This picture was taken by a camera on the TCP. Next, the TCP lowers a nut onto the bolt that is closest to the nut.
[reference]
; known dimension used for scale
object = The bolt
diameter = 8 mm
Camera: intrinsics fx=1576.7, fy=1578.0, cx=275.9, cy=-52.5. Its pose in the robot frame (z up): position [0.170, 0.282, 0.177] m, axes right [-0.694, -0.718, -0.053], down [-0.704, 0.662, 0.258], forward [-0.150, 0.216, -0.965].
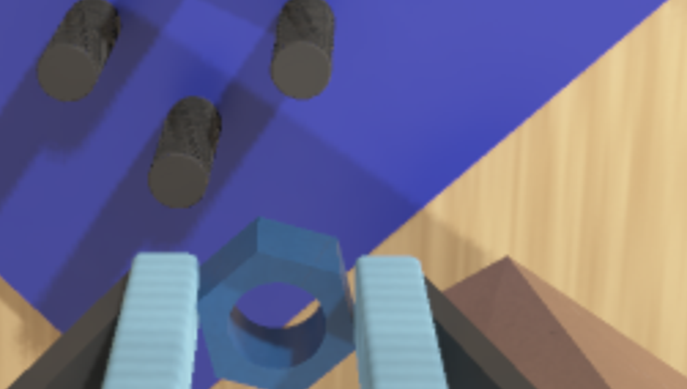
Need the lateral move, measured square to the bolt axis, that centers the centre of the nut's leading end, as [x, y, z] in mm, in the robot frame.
[0.5, -0.5, 0.0]

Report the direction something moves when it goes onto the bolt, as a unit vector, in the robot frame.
[0.00, 0.00, -1.00]

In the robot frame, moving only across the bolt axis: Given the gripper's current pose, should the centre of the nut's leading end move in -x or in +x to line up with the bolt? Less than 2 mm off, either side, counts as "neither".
neither

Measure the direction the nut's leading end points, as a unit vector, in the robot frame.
[0.07, 0.00, -1.00]

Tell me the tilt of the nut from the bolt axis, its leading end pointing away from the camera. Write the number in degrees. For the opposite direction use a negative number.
-2

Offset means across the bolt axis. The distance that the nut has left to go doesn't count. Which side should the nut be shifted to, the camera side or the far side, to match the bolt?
The camera side, 0.7 mm.

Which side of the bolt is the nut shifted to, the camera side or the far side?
The far side, 0.7 mm.
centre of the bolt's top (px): (300, 71)
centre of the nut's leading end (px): (277, 286)
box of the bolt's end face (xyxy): [270, 42, 331, 100]
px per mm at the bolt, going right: 8.0
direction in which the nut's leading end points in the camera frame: [0.00, -0.30, 0.95]
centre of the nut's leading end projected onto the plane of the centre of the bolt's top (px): (300, 76)
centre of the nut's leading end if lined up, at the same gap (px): (277, 279)
